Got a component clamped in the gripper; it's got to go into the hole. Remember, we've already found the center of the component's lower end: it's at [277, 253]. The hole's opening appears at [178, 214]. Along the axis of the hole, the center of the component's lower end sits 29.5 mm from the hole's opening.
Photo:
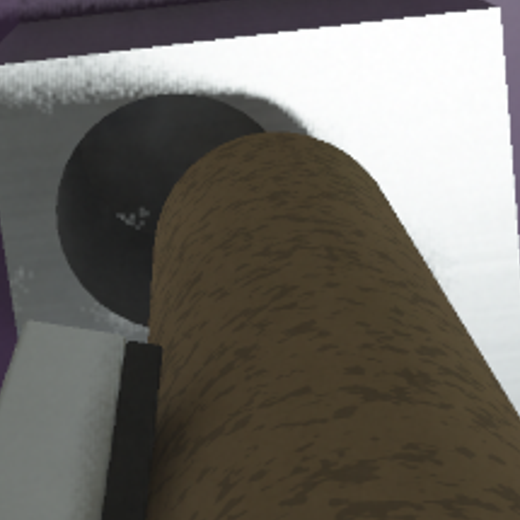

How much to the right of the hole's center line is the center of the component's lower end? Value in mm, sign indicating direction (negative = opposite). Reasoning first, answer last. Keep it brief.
Tip at [277, 253], hole at [178, 214]
Gap along the axis ≈ 29.5 mm
Pushed straight in, it lands at [263, 196]
Its miss has a component of 85.0 px to the right
Scale that way ≈ 8.97 px/mm
Offset = 85.0 / 8.97 = 9.5 mm
Final answer: +9.5

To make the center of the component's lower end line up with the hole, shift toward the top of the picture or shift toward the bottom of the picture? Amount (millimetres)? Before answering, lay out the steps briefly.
Tip at [277, 253], hole at [178, 214]
Gap along the axis ≈ 29.5 mm
Pushed straight in, it lands at [263, 196]
Its miss has a component of 16.7 px toward the top of the picture
Scale that way ≈ 8.8 px/mm
Offset = 16.7 / 8.8 = 1.9 mm
Final answer: Down, 1.9 mm
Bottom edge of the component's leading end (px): [277, 370]
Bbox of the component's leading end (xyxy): [154, 131, 398, 370]
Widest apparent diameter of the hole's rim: 243 px
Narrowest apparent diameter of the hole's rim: 236 px
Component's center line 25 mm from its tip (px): [293, 318]
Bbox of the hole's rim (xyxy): [56, 93, 299, 331]
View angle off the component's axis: 13 degrees
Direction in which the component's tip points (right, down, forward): [-0.08, -0.24, 0.97]
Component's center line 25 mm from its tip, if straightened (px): [293, 318]
